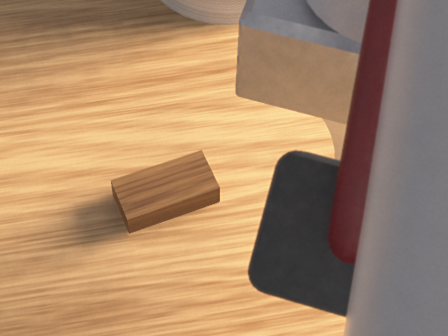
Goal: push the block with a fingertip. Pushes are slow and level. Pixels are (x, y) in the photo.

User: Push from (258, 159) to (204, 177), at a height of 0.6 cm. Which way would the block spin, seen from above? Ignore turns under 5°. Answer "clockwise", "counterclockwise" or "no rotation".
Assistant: no rotation
